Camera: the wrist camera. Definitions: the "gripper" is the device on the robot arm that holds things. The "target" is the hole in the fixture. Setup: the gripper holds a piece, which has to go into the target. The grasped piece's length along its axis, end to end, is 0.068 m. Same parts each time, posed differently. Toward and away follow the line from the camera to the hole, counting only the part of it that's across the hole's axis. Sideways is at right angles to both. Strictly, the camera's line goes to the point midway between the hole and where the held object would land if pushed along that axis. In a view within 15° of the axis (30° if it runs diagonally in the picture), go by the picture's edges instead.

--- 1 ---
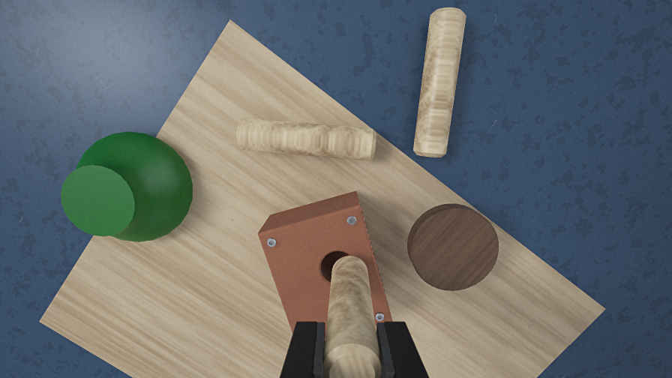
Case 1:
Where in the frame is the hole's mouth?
[337, 268]
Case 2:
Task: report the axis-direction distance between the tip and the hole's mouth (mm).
3.0

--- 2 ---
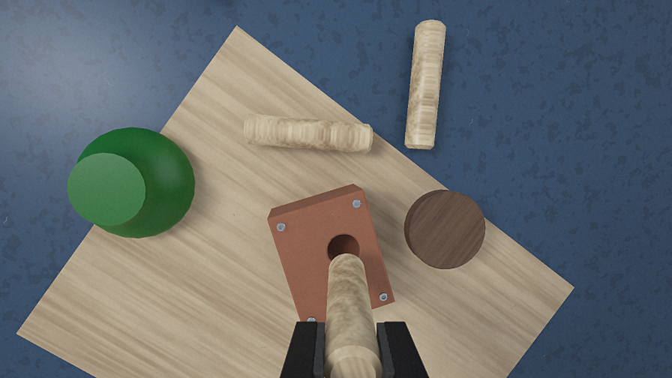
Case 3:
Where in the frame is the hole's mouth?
[343, 250]
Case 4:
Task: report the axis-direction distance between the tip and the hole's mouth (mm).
13.5

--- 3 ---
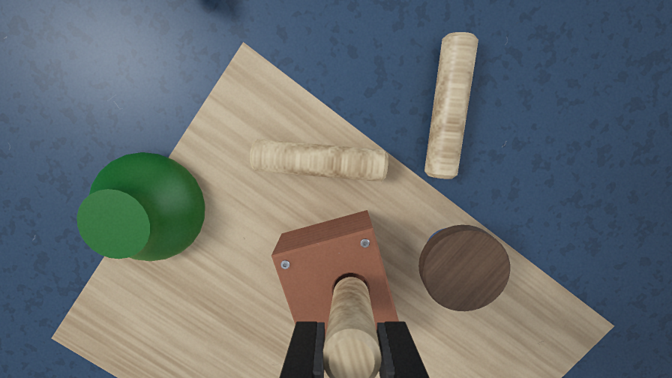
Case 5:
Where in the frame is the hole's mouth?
[350, 289]
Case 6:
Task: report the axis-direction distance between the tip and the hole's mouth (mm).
3.5

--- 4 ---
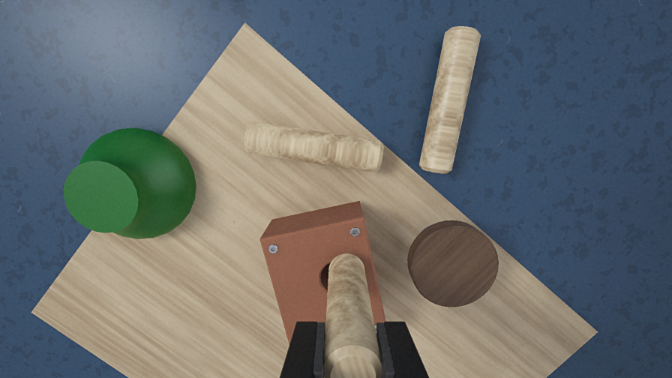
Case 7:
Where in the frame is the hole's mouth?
[337, 278]
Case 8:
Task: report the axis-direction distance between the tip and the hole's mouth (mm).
2.1

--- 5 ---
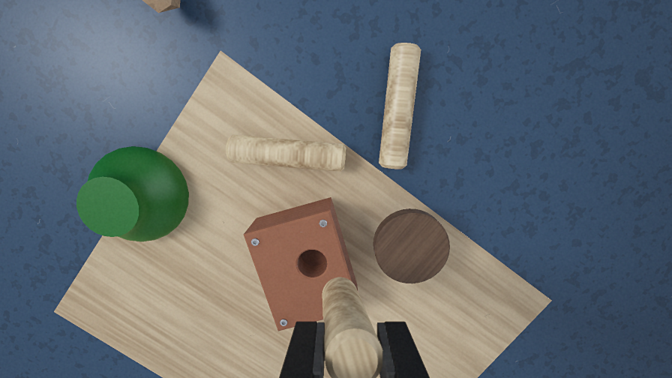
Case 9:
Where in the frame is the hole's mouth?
[312, 264]
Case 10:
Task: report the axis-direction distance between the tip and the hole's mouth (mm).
31.2

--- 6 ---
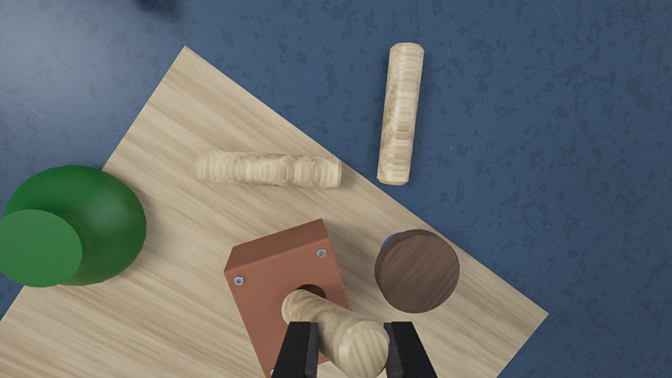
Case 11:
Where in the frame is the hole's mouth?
[308, 301]
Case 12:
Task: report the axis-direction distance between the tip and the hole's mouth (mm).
4.1

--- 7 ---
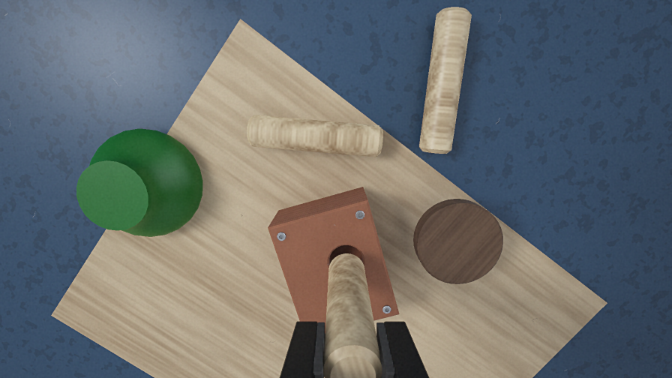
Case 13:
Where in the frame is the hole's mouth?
[346, 261]
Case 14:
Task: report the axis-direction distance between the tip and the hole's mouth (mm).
7.3

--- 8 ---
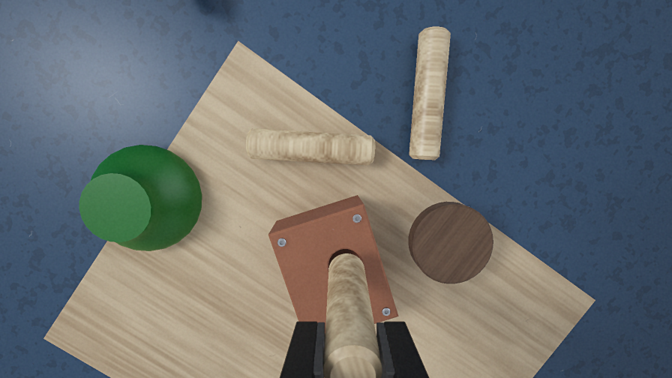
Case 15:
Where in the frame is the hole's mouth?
[345, 265]
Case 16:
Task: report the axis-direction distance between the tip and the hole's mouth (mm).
12.1
